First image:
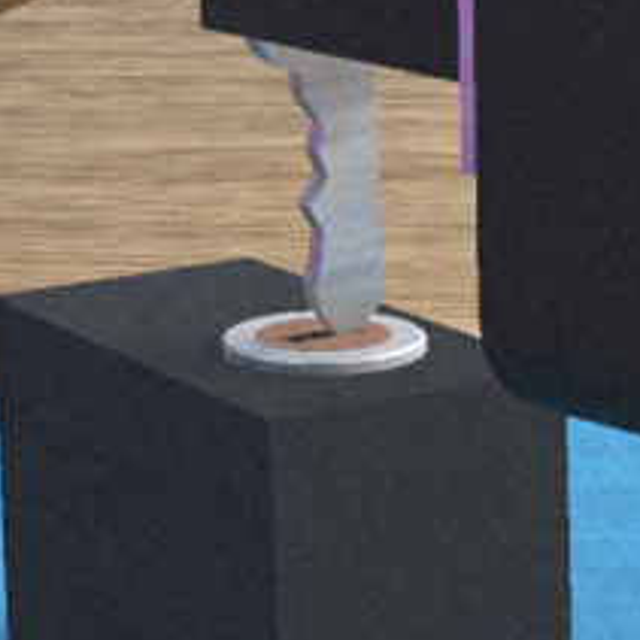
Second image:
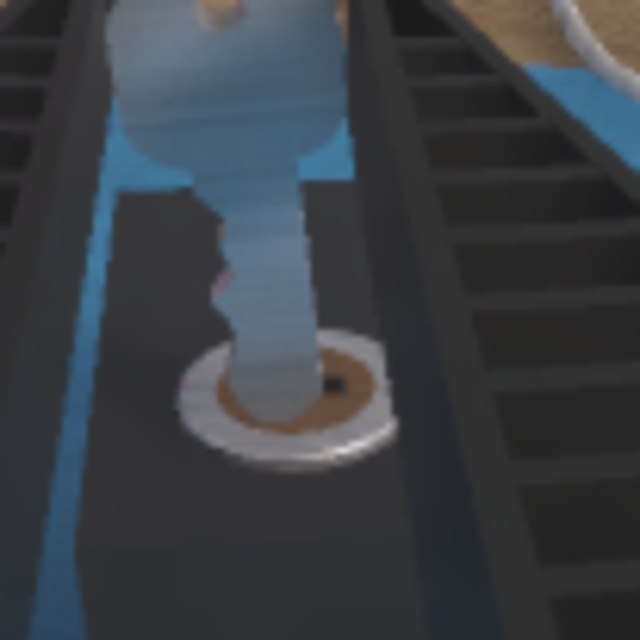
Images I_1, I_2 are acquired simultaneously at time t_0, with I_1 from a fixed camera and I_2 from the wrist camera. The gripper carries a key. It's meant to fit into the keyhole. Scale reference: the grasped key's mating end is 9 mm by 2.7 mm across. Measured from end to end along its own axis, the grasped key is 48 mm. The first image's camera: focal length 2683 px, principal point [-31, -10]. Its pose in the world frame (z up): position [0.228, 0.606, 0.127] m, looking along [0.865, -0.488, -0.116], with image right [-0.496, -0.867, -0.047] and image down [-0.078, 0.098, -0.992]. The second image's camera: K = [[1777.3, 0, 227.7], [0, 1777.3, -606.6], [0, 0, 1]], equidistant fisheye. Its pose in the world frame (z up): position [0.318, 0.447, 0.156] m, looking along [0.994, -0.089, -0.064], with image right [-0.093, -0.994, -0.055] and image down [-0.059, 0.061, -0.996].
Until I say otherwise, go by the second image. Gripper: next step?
Tilt the key's top 3 degrees right and 4 degrees farther from the camera, pivoting on its bottom. Move the key 1.8 mm right and 6.9 mm farther from the camera. Then guide it straight in.
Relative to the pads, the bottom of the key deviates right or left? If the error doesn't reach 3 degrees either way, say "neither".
Right
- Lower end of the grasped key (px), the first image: [342, 330]
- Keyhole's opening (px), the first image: [323, 334]
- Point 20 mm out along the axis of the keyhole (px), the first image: [317, 154]
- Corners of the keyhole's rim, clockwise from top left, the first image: [277, 337], [352, 325], [368, 331], [293, 343]
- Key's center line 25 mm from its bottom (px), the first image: [332, 103]
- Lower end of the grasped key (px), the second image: [276, 413]
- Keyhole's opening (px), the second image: [295, 388]
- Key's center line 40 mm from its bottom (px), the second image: [225, 42]
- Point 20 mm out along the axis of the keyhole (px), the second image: [286, 212]
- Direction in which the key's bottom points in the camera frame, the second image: [0.11, 0.98, 0.13]
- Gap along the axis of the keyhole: 2.1 mm
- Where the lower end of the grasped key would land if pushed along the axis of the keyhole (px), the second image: [277, 431]
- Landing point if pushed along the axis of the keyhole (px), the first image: [343, 350]
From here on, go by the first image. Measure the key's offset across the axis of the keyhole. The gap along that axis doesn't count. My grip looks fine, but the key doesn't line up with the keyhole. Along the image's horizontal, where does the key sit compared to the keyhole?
To the right of it.
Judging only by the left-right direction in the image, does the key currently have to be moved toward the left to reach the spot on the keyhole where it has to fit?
Yes
